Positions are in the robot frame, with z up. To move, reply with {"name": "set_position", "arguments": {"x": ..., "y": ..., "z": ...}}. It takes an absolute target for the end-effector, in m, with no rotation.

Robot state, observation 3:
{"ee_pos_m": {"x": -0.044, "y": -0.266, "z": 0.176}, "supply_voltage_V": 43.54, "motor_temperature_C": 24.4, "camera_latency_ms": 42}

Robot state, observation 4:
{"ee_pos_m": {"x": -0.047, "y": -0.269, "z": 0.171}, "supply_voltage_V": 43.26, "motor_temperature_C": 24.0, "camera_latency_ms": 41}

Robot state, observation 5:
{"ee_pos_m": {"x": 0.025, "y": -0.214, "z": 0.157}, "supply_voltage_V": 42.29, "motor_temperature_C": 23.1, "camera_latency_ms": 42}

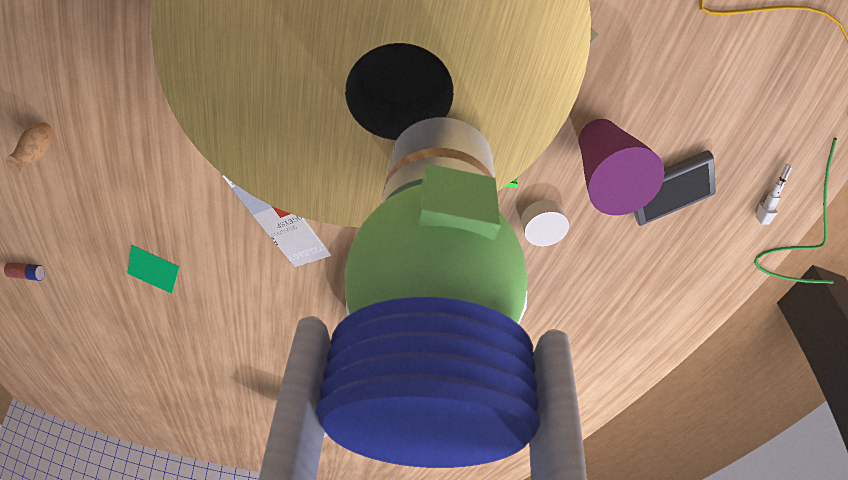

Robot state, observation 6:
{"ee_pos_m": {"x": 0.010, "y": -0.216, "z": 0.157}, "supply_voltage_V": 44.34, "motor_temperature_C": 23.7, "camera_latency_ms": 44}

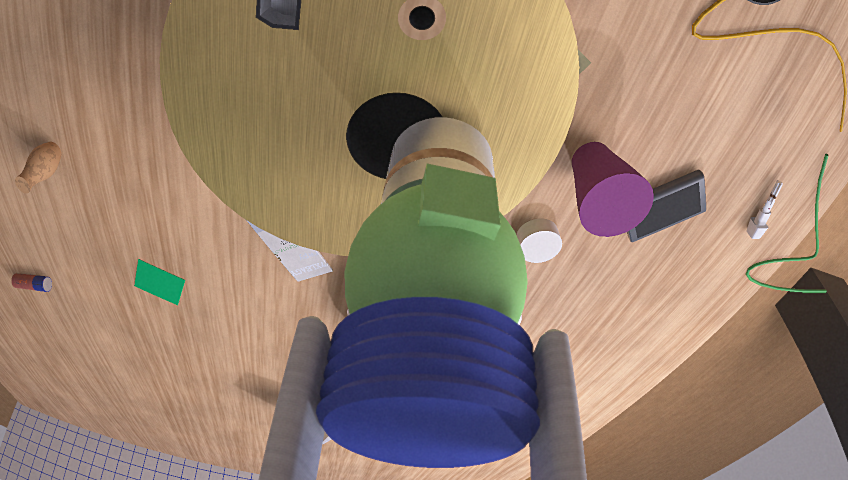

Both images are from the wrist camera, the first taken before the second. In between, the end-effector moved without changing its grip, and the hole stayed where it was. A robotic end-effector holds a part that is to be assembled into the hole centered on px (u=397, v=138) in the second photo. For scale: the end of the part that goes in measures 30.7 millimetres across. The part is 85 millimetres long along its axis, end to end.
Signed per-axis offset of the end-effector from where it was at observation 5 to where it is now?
{"x": -0.015, "y": -0.002, "z": 0.000}

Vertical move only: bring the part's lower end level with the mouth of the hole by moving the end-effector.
{"name": "set_position", "arguments": {"x": 0.010, "y": -0.216, "z": 0.154}}

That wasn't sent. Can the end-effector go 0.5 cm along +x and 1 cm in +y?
{"name": "set_position", "arguments": {"x": 0.015, "y": -0.206, "z": 0.157}}
